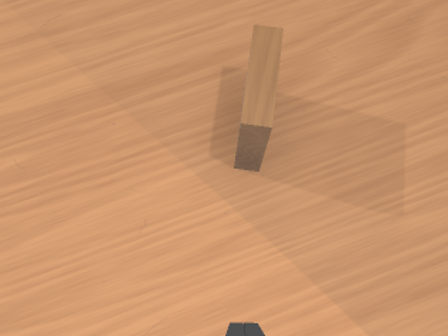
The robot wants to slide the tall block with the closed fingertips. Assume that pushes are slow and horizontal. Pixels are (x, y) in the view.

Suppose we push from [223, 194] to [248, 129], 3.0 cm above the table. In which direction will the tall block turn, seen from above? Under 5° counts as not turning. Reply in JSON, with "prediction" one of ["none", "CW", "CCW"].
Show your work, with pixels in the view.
In the view, it goes mostly up.
The center of mass is at [256, 104]. Projected to the push's height, it's at [255, 109].
The push's line passes through the center of mass.
Pushing up, through the center of mass, slides it with almost no turn.
Answer: {"prediction": "none"}
